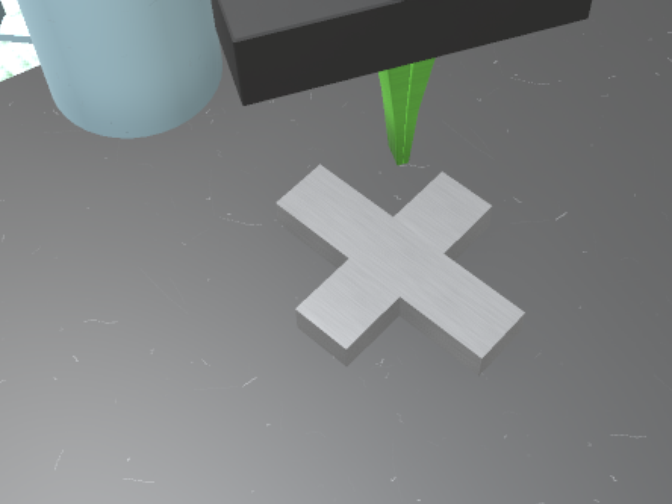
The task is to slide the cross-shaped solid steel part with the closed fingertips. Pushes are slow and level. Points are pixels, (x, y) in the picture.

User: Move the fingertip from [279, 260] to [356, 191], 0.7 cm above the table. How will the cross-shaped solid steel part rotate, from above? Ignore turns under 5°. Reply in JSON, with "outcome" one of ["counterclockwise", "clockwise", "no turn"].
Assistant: {"outcome": "clockwise"}
